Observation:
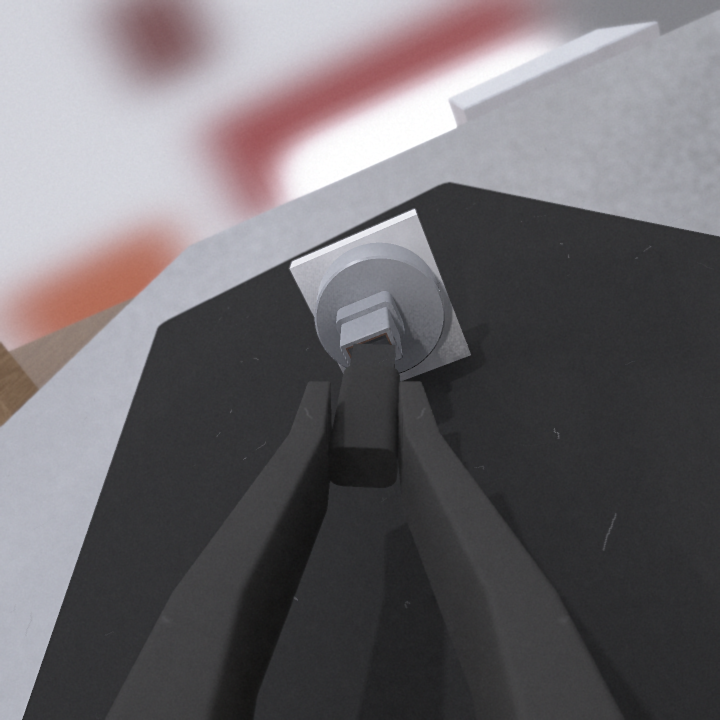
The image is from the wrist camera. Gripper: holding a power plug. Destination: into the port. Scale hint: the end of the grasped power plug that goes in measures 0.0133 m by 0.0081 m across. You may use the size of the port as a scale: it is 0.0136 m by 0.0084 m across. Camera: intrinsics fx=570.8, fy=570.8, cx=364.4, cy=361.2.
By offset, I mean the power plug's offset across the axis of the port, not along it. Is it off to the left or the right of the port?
right
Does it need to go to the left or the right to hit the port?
left
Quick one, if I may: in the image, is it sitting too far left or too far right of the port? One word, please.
right
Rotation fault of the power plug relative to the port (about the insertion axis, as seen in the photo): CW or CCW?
CW
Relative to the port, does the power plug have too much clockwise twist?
Yes.
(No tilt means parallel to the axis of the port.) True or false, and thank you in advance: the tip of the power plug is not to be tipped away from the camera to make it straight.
False
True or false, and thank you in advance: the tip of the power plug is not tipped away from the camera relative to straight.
True
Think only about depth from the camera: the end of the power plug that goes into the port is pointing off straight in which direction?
Toward the camera
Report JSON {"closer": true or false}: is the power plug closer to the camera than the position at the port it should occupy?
{"closer": true}
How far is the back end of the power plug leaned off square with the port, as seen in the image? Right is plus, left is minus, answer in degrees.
-4.3°
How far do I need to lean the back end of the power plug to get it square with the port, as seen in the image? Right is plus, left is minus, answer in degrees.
4.3°
